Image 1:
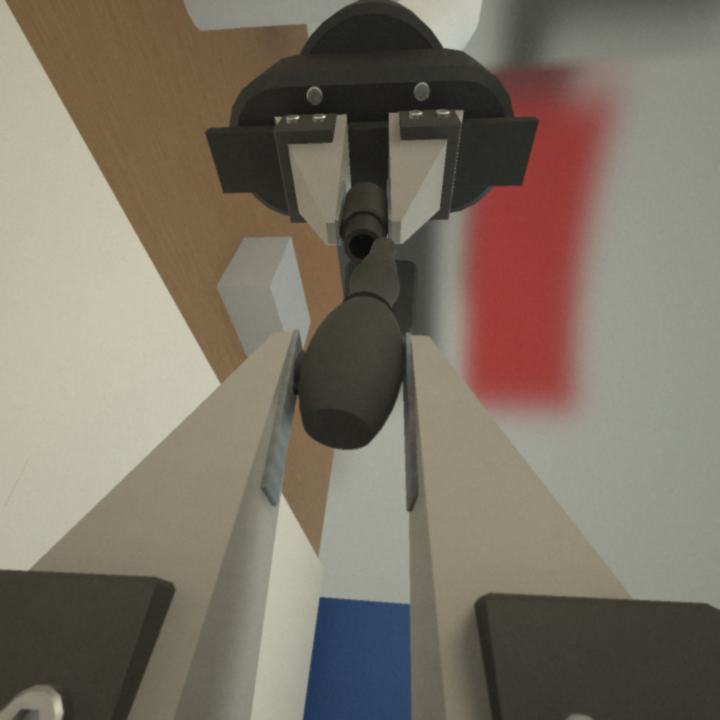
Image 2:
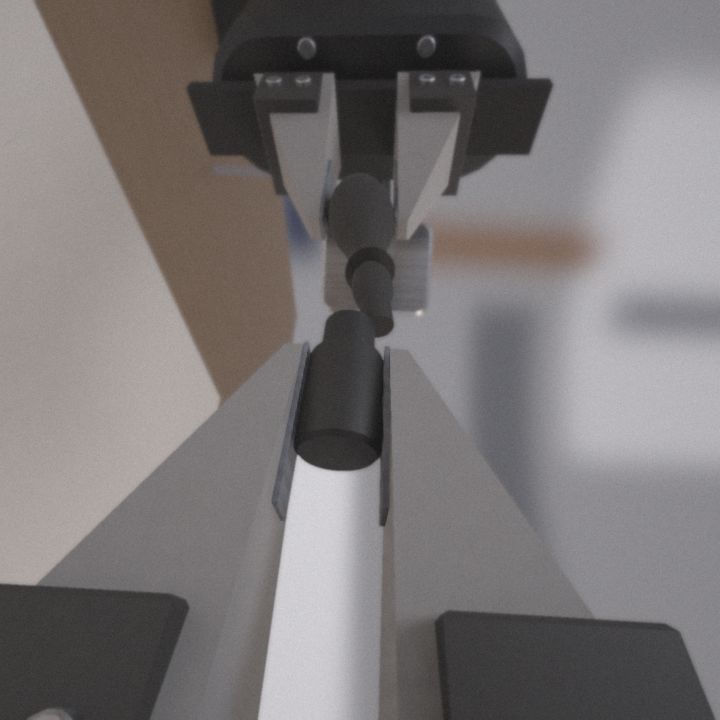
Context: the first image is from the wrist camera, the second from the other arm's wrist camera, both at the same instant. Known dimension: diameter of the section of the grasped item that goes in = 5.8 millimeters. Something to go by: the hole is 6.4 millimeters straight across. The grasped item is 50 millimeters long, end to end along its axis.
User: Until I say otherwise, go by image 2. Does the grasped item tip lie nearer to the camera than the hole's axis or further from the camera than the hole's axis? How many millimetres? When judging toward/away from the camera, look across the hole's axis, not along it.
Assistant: 0 mm
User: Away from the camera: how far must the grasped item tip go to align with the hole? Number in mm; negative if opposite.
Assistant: 0
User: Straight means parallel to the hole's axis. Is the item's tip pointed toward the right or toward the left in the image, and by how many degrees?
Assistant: Toward the right, 8°
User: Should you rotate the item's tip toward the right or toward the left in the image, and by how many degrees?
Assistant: Toward the left, 8°
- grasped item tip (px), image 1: (384, 248)
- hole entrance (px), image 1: (362, 246)
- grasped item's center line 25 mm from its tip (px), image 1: (367, 315)
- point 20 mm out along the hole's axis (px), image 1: (359, 298)
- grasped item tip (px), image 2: (378, 327)
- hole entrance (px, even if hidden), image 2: (350, 328)
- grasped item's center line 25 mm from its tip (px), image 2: (366, 247)
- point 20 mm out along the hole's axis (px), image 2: (356, 261)
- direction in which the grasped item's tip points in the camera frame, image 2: [0.08, 0.76, -0.64]
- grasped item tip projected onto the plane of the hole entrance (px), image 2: (378, 329)
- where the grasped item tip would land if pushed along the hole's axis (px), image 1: (384, 247)
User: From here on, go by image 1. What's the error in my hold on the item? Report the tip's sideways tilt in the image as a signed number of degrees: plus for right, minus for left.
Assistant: 8°
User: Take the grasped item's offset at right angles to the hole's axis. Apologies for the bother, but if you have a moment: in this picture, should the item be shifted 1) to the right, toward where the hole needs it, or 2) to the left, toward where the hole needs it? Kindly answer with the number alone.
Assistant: 2
